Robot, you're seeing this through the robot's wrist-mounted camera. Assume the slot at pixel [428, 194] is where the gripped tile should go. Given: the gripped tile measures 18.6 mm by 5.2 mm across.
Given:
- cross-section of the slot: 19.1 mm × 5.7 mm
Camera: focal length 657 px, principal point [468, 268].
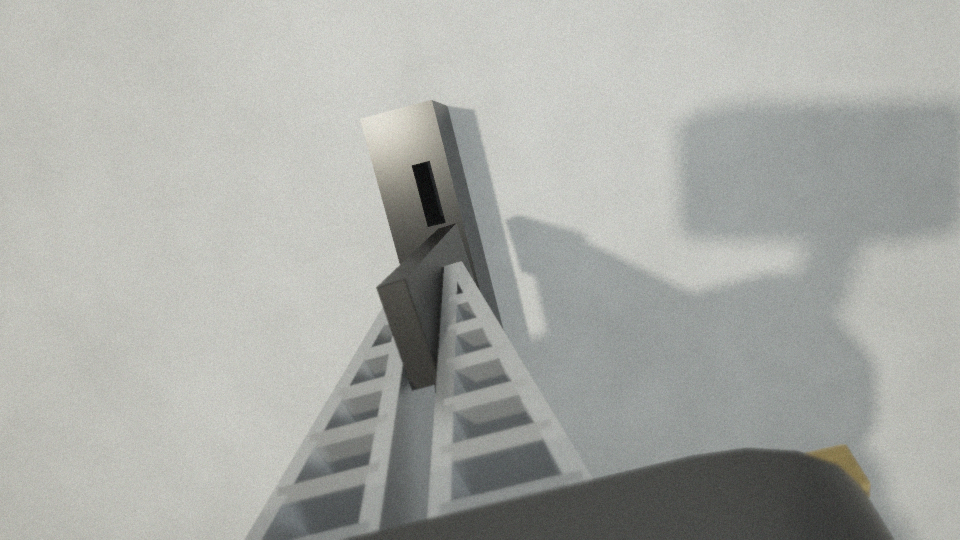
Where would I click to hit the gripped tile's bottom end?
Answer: [457, 258]
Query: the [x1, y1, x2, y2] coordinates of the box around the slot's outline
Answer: [411, 160, 445, 227]
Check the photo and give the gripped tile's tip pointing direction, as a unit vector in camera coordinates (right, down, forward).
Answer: [0.10, -0.19, 0.98]
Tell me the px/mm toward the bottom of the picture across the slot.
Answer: 3.3
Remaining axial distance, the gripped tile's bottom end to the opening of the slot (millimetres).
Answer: Hard to tell from nearly end-on: about 11 to 32 mm. A look from the side would settle it.
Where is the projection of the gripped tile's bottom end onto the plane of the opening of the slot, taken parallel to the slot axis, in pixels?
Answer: [465, 245]
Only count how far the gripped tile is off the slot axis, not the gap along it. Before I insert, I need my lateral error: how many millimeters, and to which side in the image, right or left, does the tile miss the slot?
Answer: 11.1 mm, right
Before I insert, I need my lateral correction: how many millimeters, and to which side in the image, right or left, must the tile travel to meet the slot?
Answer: 11.1 mm, left
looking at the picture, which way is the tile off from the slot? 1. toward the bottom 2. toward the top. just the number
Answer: 1
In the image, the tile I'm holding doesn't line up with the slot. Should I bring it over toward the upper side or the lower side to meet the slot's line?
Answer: upper
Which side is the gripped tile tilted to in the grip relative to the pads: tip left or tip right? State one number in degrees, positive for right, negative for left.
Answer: 0
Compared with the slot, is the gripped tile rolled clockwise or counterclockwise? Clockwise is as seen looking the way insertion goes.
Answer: Counterclockwise
